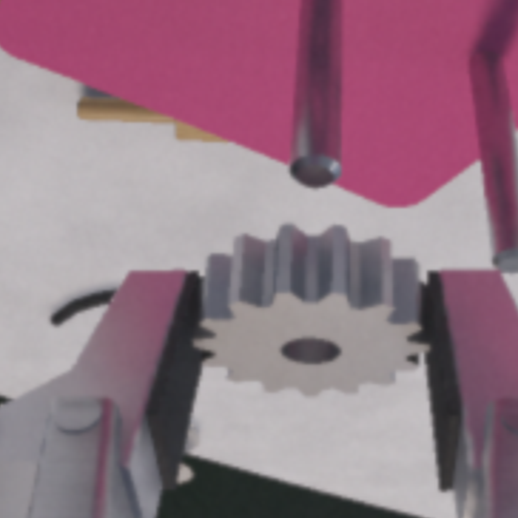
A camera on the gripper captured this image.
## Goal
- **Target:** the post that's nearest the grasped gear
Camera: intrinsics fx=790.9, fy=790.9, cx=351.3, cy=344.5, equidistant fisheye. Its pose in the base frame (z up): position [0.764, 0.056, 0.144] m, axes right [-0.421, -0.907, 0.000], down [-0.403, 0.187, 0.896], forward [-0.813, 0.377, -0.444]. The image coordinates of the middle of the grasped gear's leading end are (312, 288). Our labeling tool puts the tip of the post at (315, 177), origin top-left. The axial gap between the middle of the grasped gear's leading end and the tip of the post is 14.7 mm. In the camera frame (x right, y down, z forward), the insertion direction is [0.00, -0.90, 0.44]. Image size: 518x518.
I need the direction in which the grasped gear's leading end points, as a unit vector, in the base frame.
[0.00, 0.00, -1.00]
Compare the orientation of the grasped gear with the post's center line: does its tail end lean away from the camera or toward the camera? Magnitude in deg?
0°
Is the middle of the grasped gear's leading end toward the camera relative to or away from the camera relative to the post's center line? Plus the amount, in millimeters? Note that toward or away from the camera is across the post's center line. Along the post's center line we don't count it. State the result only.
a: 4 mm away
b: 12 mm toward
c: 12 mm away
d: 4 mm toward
a
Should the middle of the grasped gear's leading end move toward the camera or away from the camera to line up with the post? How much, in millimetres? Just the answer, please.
toward, 4 mm
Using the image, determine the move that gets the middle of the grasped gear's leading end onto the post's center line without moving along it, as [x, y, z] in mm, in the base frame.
[3.3, -1.6, 0.0]
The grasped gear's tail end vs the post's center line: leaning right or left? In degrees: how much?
0°
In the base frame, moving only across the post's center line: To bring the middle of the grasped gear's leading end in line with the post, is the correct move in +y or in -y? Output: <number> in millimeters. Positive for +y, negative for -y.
-2
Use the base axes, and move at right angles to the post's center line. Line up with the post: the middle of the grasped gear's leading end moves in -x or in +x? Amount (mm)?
+x, 3 mm
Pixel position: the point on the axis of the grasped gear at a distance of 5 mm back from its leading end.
(311, 323)
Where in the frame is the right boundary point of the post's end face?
(334, 177)
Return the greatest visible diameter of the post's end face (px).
38 px
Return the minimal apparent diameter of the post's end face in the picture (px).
24 px
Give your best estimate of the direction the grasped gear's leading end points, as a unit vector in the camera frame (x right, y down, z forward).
[0.00, -0.90, 0.44]
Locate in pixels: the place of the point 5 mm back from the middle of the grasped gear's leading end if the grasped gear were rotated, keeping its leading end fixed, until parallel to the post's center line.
(311, 323)
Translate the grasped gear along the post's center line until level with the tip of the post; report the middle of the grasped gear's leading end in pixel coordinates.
(315, 193)
